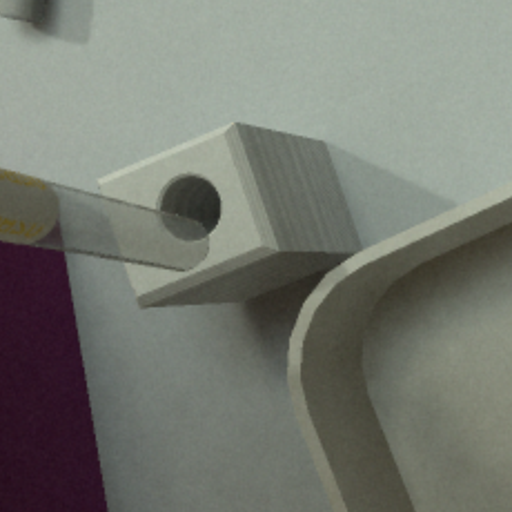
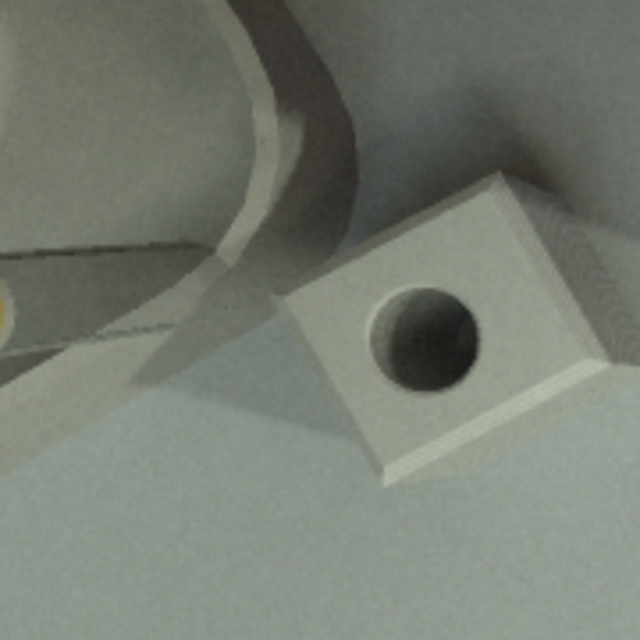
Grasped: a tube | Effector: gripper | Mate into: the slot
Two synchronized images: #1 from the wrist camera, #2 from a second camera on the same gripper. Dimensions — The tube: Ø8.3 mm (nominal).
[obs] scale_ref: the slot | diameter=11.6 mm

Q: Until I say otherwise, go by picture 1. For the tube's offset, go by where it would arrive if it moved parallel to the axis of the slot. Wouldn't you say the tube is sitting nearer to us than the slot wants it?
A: Yes

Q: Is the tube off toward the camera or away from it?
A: toward

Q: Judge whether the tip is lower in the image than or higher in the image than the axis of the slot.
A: Lower

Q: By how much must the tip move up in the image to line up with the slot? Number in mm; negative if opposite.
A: 6

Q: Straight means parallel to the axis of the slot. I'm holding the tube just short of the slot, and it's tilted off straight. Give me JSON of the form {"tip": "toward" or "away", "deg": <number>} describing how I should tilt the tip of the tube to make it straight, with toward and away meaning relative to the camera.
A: {"tip": "toward", "deg": 4.2}

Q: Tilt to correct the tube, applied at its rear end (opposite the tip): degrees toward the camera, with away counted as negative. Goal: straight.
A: -4.2°
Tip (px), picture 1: (186,245)
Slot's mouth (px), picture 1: (189,208)
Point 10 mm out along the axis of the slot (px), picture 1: (151,205)
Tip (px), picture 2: (193,283)
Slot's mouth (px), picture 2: (423,339)
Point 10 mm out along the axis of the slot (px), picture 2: (392,336)
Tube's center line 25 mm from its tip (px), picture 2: (39,299)
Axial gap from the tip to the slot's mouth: 21 mm
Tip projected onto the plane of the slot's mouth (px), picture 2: (280,294)
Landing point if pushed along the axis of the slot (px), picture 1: (263,247)

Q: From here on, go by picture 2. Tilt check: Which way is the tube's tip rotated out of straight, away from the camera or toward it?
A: The tip is rotated 2.9° toward the camera.

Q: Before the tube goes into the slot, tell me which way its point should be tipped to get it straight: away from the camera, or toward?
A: Away
